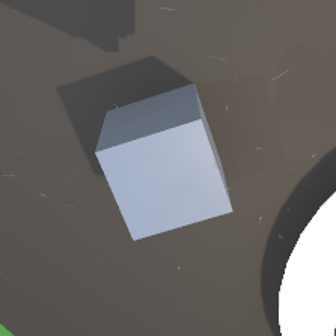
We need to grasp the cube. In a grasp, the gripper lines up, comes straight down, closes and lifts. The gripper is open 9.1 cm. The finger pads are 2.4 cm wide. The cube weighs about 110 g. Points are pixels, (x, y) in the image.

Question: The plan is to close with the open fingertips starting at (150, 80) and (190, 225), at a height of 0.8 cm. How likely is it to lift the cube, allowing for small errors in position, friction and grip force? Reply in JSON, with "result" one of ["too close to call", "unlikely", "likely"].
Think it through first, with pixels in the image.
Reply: Way in: clear.
The fingers overlap it by 4.2 cm from their tips.
Width at the pads: 5.1 cm
Once gripped, the pads press on it head-on.
Weight: about 110 g
Center of mass: (165, 158), 0.2 cm horizontally from the middle of where it's gripped
The pads can hold that.
Answer: {"result": "likely"}
